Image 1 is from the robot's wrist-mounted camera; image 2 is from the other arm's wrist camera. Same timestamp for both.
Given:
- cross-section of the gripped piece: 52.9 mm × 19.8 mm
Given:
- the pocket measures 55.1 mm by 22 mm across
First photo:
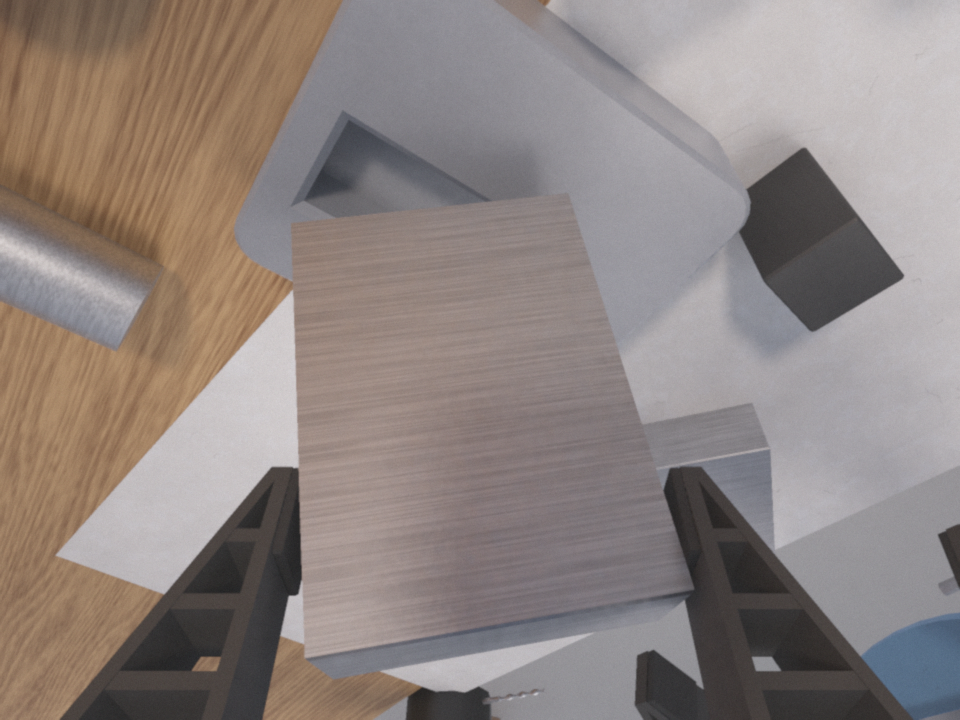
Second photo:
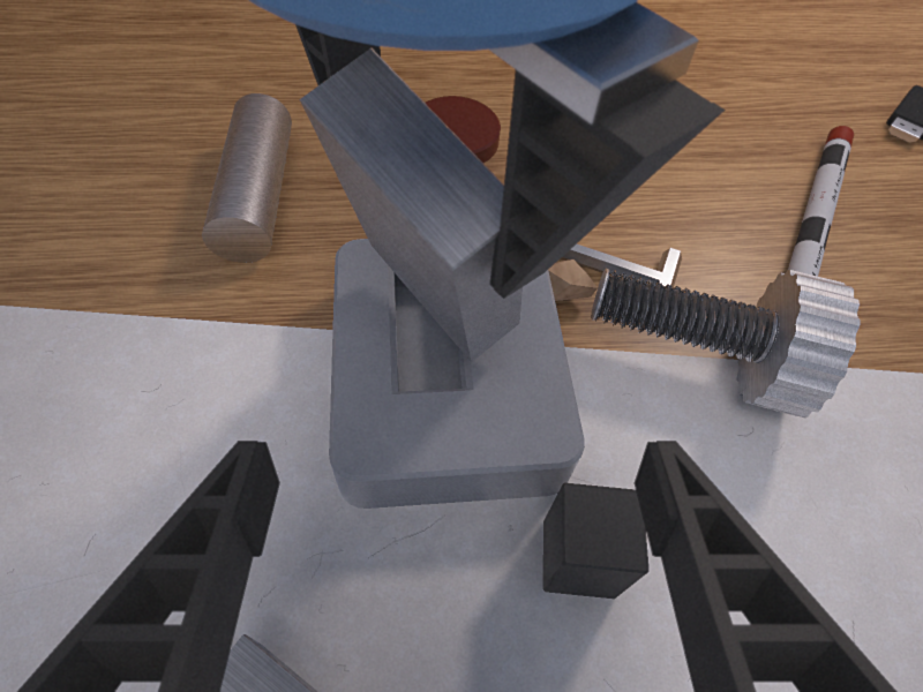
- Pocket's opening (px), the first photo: [436, 230]
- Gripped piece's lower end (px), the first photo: [434, 240]
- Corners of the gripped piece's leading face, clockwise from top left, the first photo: [293, 222], [565, 193], [554, 256], [313, 284]
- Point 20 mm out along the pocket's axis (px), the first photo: [431, 283]
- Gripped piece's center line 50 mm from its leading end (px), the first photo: [473, 469]
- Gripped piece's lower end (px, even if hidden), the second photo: [443, 283]
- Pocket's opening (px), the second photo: [427, 316]
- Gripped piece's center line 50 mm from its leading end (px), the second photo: [424, 211]
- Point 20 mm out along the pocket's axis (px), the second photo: [427, 279]
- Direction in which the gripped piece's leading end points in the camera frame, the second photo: [0.07, 0.26, 0.96]
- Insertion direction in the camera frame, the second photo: [-0.04, 0.55, 0.84]
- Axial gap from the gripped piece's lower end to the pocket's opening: 13.8 mm
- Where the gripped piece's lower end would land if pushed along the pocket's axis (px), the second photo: [442, 309]
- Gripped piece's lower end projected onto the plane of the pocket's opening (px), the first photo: [438, 206]

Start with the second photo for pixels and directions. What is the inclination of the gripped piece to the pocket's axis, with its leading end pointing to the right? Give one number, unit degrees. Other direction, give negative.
+6

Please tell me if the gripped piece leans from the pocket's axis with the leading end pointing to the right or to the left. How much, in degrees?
Right, 6 degrees

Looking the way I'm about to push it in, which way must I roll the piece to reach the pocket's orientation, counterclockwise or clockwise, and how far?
Clockwise, 34°.

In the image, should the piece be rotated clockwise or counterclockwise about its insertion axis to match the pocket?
clockwise

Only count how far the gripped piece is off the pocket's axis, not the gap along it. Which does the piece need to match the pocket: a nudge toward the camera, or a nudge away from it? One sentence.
It needs a nudge toward the camera.

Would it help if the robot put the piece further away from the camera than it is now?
No

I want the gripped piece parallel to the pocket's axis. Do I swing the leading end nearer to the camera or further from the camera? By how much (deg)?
Nearer, 18 degrees

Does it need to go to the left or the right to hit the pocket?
left

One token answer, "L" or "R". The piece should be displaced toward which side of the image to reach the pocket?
L
